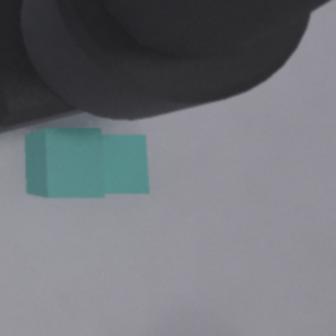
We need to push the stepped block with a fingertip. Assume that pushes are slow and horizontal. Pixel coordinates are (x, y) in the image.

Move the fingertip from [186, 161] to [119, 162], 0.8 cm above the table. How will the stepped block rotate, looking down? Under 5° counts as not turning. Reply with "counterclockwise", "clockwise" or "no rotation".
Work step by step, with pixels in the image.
In the image, it goes mostly left.
The center of mass is at [71, 163]. Projected to the push's height, it's at [63, 164].
The push's line passes through the center of mass.
Pushing left, through the center of mass, slides it with almost no turn.
Answer: no rotation
